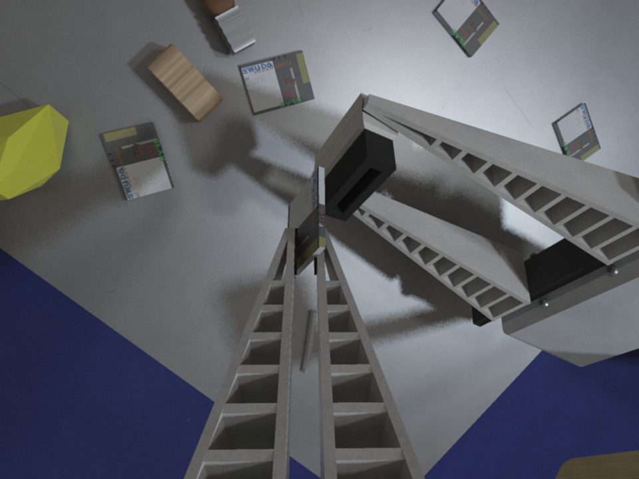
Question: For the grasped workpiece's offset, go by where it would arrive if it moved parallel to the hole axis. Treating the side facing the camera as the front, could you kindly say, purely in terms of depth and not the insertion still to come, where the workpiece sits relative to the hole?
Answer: In front of it

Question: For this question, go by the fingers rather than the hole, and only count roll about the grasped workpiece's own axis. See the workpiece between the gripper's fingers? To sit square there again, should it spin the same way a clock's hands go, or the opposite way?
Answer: It should spin the opposite way to a clock's hands, by 26°.

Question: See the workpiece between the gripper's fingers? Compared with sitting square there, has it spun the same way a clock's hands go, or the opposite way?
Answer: It has spun the same way as a clock's hands, by 26°.

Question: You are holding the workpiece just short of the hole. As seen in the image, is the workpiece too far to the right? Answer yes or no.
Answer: No

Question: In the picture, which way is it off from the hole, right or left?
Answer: left
